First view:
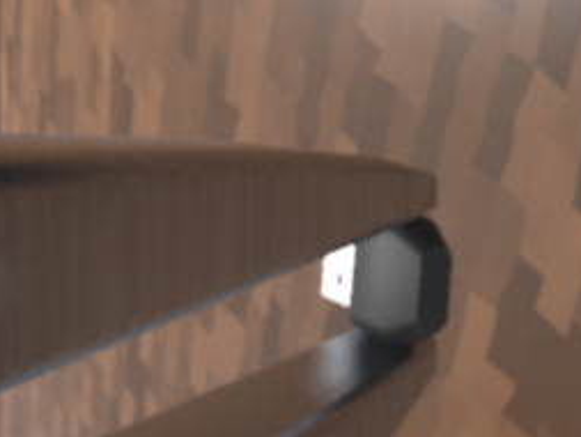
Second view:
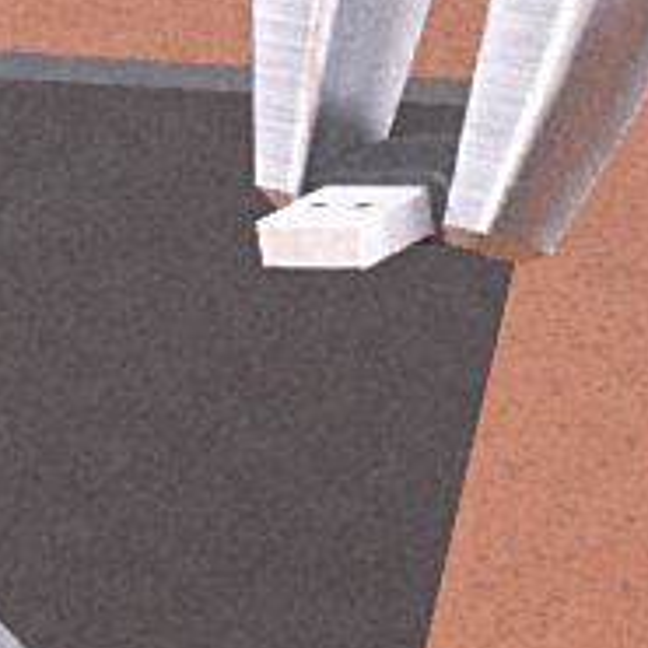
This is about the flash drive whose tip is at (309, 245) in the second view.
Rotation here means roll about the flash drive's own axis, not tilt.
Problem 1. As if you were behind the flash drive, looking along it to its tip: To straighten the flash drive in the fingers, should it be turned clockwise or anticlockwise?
anticlockwise
